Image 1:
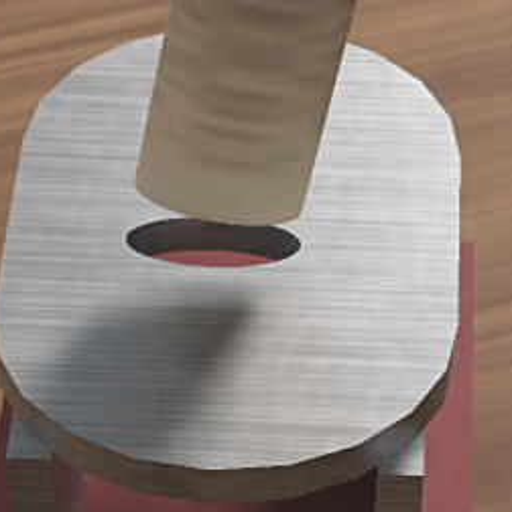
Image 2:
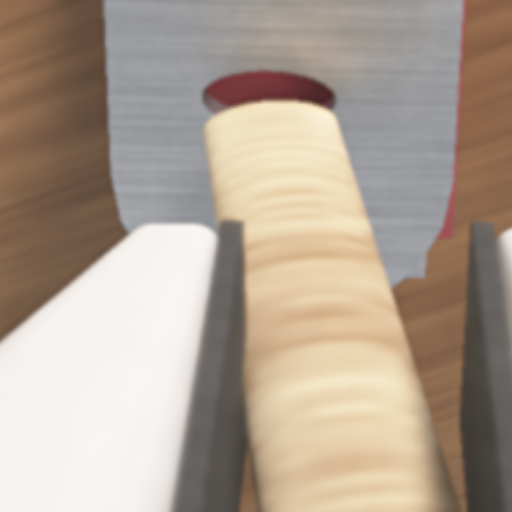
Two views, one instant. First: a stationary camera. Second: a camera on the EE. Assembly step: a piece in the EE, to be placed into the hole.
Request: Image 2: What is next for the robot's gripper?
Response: Swing the piece's back end 11° left and 4° to the near side, pivoting on its tip. Shift the piece 0.001 m to the near side. Then slide it straight in.
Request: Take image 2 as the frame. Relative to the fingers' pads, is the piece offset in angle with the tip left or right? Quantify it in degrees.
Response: 10° left
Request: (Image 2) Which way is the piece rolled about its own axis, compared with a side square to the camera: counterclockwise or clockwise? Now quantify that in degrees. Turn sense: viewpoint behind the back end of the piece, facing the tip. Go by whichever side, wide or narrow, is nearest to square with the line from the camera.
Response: 11° clockwise
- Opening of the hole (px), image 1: [213, 241]
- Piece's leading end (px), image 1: [216, 204]
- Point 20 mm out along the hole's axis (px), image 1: [212, 1]
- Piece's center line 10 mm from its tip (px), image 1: [241, 96]
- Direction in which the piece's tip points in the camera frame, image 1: [-0.19, 0.62, 0.76]
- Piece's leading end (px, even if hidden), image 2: [269, 123]
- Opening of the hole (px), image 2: [269, 98]
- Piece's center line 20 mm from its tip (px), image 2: [298, 249]
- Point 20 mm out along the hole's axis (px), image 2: [252, 197]
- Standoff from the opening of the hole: 0.004 m
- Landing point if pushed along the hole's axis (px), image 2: [272, 106]
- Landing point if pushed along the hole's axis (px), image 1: [216, 248]
